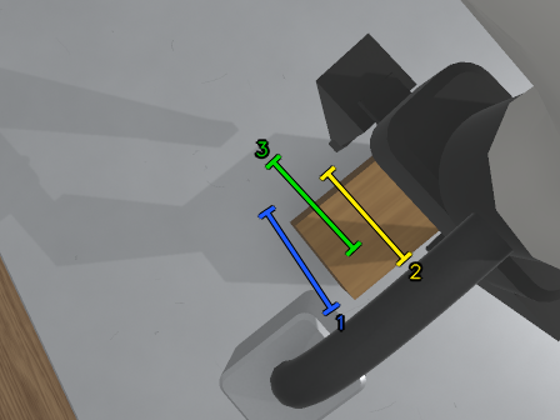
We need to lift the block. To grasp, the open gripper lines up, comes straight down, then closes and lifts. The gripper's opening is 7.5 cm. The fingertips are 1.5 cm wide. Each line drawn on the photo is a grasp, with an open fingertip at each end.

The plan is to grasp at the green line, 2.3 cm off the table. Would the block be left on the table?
Yes
